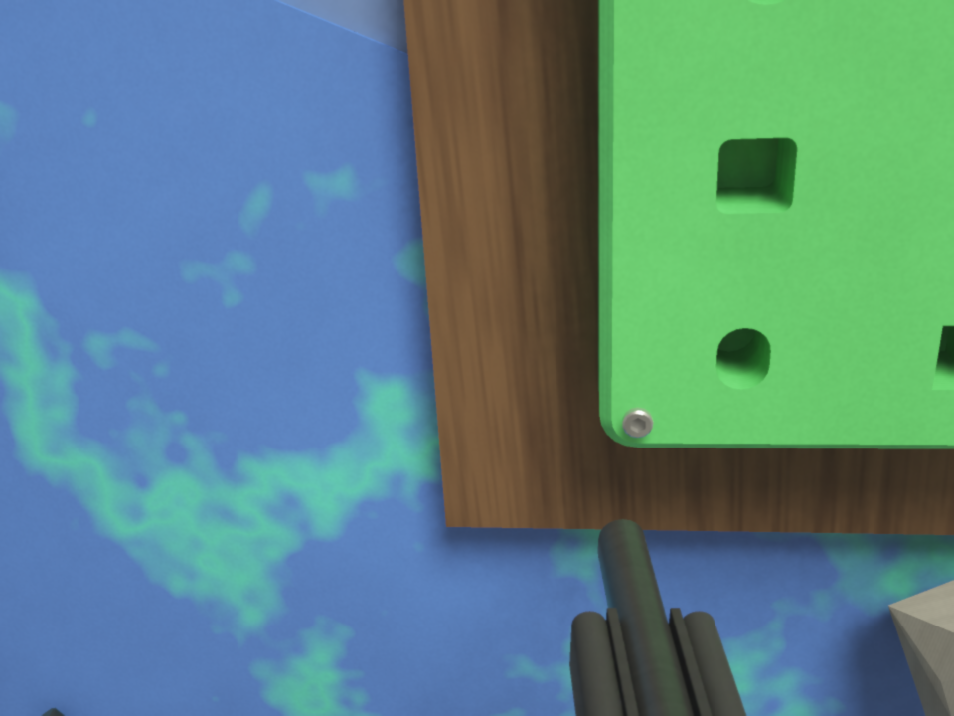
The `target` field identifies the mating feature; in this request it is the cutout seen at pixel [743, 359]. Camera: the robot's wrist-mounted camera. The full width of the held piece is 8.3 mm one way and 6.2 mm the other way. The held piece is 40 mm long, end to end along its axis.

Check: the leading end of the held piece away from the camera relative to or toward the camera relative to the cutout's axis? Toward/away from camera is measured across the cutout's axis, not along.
away
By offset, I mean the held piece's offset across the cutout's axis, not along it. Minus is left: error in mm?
-20.8 mm
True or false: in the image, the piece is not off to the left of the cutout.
False
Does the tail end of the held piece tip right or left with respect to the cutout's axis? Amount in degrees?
right, 6°
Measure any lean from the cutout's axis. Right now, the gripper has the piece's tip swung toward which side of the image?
Left
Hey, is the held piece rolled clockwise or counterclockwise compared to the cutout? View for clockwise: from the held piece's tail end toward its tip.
clockwise
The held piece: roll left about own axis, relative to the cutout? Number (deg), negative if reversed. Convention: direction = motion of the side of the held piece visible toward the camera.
-3
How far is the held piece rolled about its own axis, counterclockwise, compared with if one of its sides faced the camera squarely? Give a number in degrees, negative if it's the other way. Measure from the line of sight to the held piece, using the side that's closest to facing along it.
-14
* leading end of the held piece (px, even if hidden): (620, 543)
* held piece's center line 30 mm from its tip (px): (657, 705)
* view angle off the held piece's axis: 36°
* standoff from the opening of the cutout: 15.6 mm
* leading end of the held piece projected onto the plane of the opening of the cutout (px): (617, 481)
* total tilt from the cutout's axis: 6°
